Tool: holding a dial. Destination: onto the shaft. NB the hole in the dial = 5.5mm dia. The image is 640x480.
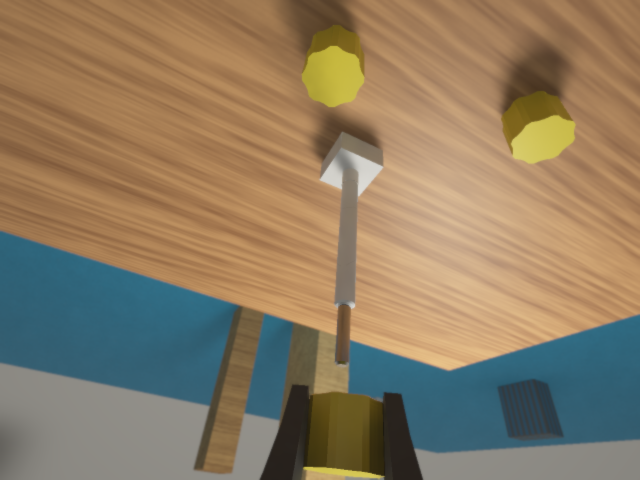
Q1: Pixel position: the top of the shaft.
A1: x=341, y=365
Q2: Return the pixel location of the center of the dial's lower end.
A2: x=345, y=401
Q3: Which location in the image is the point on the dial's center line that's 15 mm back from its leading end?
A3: x=343, y=454
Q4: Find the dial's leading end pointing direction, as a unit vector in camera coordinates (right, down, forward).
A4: [0.10, -0.78, 0.61]
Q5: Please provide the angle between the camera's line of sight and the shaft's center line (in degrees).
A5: 72 deg
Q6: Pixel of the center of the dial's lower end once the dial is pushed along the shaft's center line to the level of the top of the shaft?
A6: x=346, y=366
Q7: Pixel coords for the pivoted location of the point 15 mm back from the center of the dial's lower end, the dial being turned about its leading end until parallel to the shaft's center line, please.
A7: x=343, y=454
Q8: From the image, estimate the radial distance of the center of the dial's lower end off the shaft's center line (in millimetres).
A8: 1.8 mm
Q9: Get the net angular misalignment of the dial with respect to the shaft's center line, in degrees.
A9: 0 deg
